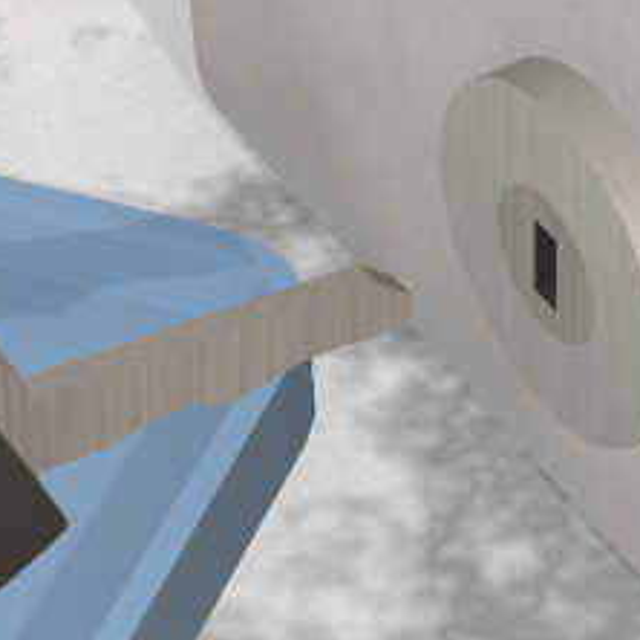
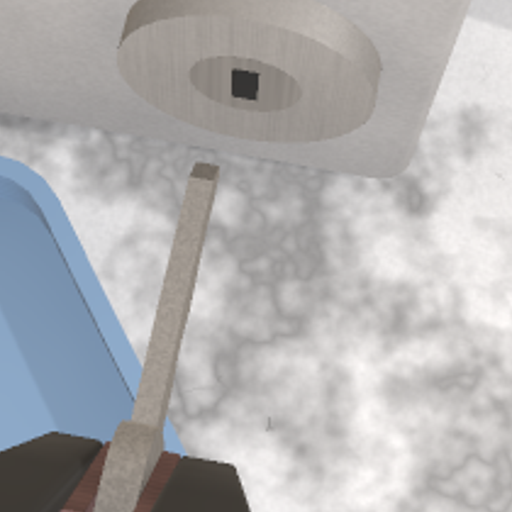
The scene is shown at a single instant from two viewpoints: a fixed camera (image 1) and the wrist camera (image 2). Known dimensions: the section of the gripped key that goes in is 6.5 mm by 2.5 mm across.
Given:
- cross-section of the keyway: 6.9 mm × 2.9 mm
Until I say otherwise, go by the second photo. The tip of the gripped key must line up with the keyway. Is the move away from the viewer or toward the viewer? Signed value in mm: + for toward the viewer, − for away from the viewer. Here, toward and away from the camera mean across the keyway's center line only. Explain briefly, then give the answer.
The second photo: leading end at (207, 167), keyway at (244, 84)
The first photo: leading end at (402, 296), keyway at (545, 265)
Let g be the gap along the axis, d the offset away from the second photo's camera, and s the offset to the right in the second photo
s ≈ -2.0 mm
In the second photo it looks 9.3 mm out along the axis: 0.89 g + 0.45 d = 9.3
In the first photo it looks -2.0 mm across the axis (down is positive): 0.62 d + 0.78 s = -2.0
Solving: g = 10.8 mm, d = -0.7 mm
So: -0.7
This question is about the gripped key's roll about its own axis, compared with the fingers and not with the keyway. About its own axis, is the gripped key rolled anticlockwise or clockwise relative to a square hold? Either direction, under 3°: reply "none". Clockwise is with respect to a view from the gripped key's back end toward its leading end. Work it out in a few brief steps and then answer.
Across its leading end, its midline runs from (196, 165) to (219, 170)
Square in the fingers, that would run from (196, 165) to (219, 170)
So it's rolled about 0°
So: none
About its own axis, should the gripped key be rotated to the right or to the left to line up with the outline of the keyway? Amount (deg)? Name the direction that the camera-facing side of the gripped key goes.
Right, 1°
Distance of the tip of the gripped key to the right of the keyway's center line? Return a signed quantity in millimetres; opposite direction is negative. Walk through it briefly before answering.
Leading end at (207, 167), keyway at (244, 84)
Gap along the axis ≈ 10.8 mm
Pushed straight in, it lands at (227, 78)
Its miss has a component of 18.6 px to the left
Scale that way ≈ 9.21 px/mm
Offset = 18.6 / 9.21 = 2.0 mm
So: -2.0
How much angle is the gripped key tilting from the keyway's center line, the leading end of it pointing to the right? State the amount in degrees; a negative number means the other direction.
+1
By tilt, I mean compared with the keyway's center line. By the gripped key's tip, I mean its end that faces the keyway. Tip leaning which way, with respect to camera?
Away from the camera.
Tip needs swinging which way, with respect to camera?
Toward the camera.
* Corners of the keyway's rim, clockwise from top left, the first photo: (534, 217), (557, 240), (556, 312), (534, 289)
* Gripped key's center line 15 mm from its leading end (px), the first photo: (215, 361)
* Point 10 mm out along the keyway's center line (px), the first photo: (427, 317)
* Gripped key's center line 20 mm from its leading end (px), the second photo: (165, 344)
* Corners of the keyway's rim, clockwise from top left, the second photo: (232, 67), (259, 72), (257, 100), (231, 96)
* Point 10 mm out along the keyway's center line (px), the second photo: (227, 167)
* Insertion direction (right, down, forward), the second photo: [0.16, -0.93, 0.32]
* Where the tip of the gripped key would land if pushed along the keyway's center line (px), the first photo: (530, 240)
